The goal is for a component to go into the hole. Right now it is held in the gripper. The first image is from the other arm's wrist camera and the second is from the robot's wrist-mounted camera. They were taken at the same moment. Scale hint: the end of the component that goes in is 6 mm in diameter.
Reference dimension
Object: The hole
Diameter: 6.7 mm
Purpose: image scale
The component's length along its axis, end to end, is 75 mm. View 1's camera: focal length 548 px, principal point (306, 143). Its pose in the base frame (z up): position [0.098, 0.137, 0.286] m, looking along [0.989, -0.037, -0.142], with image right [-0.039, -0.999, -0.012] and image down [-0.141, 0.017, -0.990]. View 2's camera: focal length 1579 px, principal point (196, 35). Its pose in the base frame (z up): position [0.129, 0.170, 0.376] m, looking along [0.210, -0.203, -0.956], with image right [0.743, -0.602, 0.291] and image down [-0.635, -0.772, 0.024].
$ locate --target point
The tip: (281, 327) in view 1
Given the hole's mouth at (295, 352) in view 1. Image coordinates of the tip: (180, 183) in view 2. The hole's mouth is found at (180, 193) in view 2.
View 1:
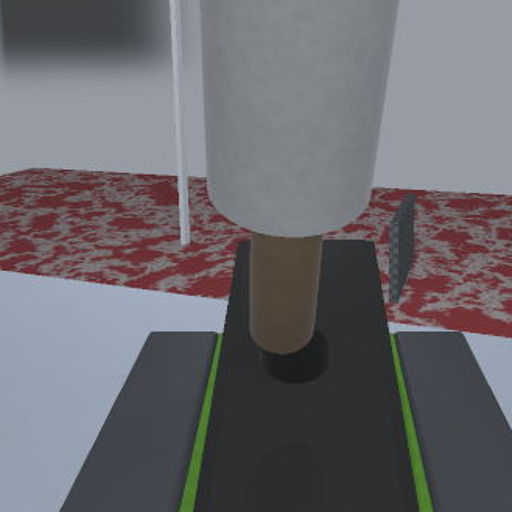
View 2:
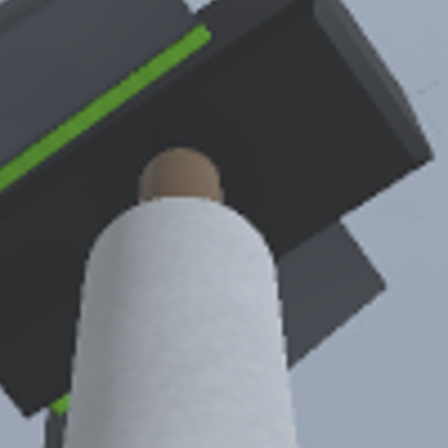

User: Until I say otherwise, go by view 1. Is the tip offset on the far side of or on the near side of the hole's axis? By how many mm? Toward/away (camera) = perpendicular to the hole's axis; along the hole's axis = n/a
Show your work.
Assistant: View 1: tip at (281, 327), hole at (295, 352)
View 2: tip at (180, 183), hole at (180, 193)
Let g be the gap along the axis, d the offset away from view 1's camera, and s the offset to the right in view 1
s ≈ -1.3 mm
In view 1 it looks 2.2 mm out along the axis: 0.64 g + 0.77 d + 0.01 s = 2.2
In view 2 it looks -0.8 mm out along the axis: 0.34 g - 0.58 d + 0.74 s = -0.8
Solving: g = 2.2 mm, d = 1.0 mm
Final answer: far side, 1.0 mm
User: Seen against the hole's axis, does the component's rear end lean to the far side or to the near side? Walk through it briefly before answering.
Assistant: If it were straight, the component would be seen about 42° from end-on
It's seen about 40° from end-on
Its rear end leans 42 - 40 = 2° to the near side, so its tip points to the far side
Final answer: near side
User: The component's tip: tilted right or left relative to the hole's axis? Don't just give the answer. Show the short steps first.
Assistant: Tip at (281, 327)
20 mm back along its center line: (291, 143)
If it were straight, that would be at (276, 138)
The difference has a component of 15.5 px right
At about 13.48 px/mm, that's 15.5 / 13.48 = 1.1 mm
Its rear end leans asin(1.1 / 20) = 3° that way, so its tip points left
Final answer: left
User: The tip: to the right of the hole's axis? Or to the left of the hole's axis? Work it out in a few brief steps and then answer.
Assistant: Tip at (281, 327), hole at (295, 352)
Gap along the axis ≈ 2.2 mm
Pushed straight in, it lands at (282, 344)
Its miss has a component of 13.4 px left
Scale that way ≈ 10.68 px/mm
Offset = 13.4 / 10.68 = 1.3 mm
Final answer: left
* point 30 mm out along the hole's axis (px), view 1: (291, 41)
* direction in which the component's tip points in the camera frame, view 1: [-0.06, 0.85, 0.52]
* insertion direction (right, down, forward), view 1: [0.00, 0.87, 0.49]
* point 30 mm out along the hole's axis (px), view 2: (176, 370)
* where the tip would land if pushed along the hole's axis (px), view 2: (180, 174)
